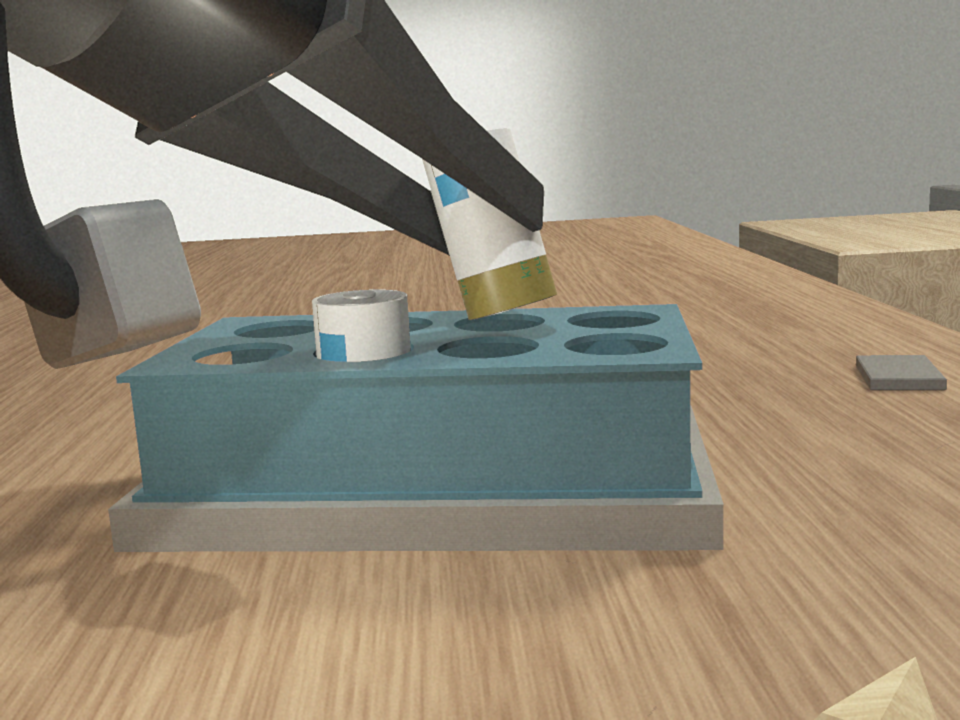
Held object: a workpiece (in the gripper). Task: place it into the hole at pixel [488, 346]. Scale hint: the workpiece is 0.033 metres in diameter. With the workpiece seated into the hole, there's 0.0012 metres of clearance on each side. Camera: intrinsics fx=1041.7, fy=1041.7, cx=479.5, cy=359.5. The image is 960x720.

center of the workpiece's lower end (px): (513, 307)
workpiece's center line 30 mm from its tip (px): (489, 226)
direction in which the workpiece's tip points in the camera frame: [0.28, 0.96, 0.07]
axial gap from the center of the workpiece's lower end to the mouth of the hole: 11 mm
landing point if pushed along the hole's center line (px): (514, 337)
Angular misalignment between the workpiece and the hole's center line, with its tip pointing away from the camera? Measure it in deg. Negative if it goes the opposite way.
-9
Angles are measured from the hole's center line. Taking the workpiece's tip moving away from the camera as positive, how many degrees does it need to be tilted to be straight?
9°
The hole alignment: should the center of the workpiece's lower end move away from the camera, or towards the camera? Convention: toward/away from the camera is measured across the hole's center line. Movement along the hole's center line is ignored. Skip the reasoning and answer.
towards
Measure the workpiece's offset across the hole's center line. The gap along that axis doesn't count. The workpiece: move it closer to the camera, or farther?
Closer
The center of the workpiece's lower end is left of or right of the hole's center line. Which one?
right
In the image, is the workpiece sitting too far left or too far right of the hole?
Right
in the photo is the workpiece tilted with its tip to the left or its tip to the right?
right
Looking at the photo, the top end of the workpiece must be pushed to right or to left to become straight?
right
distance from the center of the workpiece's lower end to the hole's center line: 17 mm
